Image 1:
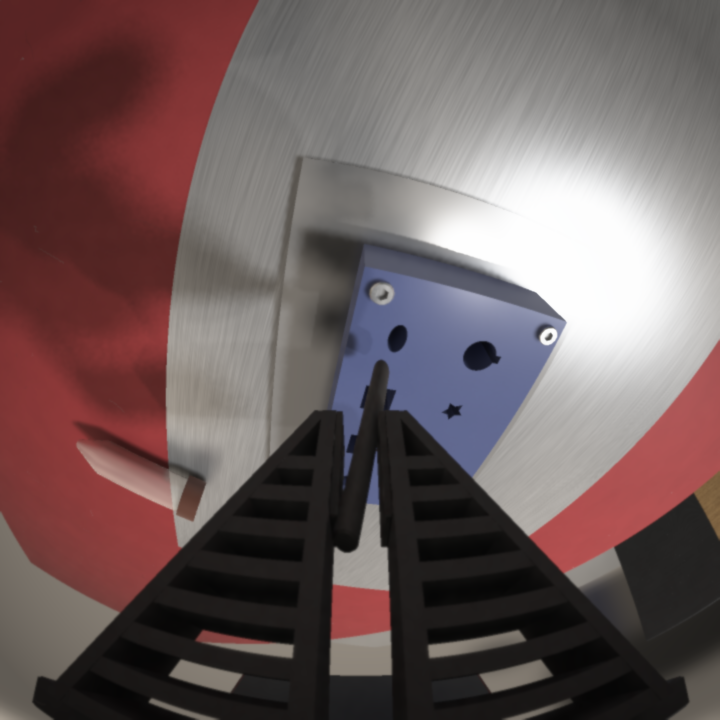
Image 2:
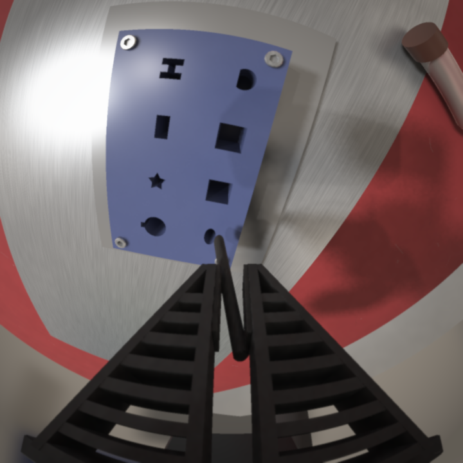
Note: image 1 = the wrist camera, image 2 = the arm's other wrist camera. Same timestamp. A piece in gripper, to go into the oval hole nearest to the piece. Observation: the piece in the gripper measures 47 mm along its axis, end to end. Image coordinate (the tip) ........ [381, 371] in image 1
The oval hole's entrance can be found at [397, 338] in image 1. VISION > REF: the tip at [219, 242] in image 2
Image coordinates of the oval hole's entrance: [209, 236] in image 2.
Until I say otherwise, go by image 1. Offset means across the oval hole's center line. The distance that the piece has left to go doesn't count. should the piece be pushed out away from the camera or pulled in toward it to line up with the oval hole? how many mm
pulled in toward the camera, 3.3 mm
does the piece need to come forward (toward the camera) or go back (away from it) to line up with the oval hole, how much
forward, 3.3 mm
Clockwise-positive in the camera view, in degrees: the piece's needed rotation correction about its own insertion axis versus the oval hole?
12°
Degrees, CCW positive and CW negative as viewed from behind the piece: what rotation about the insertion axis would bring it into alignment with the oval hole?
-12°
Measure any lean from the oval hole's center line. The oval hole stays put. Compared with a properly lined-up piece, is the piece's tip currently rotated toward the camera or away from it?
The tip is rotated 4° away from the camera.
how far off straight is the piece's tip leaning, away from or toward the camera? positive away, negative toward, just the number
+4°
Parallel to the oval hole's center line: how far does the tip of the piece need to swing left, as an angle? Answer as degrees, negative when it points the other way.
9
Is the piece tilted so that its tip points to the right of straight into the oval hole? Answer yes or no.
yes
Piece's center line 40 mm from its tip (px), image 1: [352, 507]
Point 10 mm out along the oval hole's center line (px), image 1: [401, 359]
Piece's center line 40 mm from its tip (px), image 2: [236, 334]
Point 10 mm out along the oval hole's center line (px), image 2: [207, 251]
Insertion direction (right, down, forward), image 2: [0.00, -0.58, 0.82]
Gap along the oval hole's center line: 9.4 mm
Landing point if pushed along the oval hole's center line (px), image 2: [220, 228]
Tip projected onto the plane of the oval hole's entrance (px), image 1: [379, 351]
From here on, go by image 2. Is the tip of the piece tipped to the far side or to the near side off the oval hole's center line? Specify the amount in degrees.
Near side, 1°
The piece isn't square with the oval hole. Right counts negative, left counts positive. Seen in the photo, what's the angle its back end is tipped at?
-9°
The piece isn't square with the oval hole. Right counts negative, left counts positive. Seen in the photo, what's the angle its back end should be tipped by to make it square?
9°
